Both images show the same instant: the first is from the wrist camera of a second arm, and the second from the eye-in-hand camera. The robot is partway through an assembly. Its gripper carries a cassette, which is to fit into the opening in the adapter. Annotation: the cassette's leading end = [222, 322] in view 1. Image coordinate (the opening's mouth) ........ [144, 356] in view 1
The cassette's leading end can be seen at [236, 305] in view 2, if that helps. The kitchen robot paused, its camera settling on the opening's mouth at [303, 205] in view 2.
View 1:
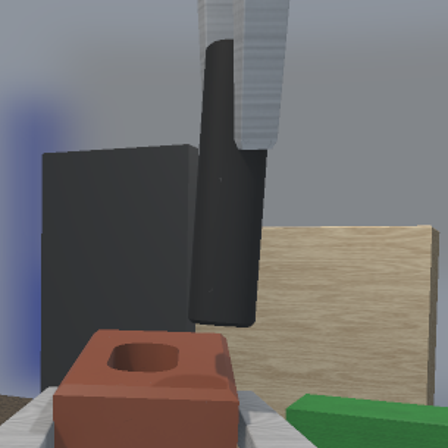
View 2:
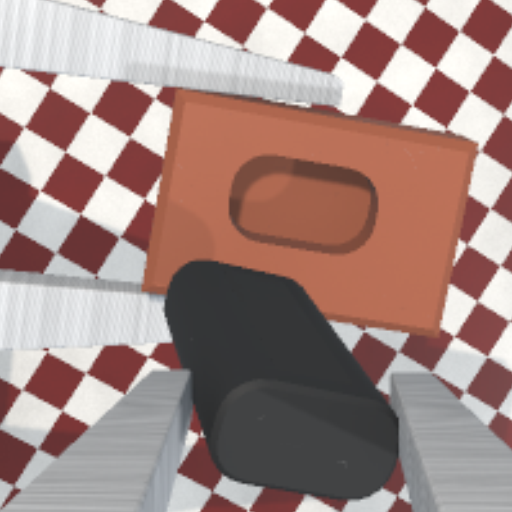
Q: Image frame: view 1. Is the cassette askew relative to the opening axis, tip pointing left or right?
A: left
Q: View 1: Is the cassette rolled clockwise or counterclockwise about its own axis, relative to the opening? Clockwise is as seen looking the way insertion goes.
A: clockwise
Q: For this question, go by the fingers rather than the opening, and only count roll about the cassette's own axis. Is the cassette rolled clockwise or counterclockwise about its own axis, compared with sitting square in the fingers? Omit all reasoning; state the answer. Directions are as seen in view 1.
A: clockwise
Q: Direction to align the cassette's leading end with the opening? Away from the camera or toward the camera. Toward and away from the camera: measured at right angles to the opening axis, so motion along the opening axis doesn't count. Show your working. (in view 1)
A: Tip at [222, 322], opening at [144, 356]
Gap along the axis ≈ 10.8 mm
Pushed straight in, it lands at [220, 369]
Its miss has a component of 11.1 px toward the camera
Scale that way ≈ 1.14 px/mm
Offset = 11.1 / 1.14 = 9.7 mm
Answer: away
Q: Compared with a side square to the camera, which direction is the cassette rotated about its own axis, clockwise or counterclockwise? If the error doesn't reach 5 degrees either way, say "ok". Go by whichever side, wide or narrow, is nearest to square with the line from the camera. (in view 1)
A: ok
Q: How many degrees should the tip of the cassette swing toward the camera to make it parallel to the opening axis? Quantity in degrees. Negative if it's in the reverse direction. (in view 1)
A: -7
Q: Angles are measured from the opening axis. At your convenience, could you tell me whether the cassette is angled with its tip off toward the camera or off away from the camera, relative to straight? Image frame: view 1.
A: Toward
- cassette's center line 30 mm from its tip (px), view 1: [231, 185]
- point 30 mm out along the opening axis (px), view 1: [146, 229]
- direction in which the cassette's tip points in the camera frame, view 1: [-0.07, 1.00, 0.03]
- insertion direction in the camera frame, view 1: [-0.02, 0.99, 0.16]
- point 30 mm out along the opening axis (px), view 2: [322, 236]
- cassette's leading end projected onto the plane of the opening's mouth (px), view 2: [234, 290]
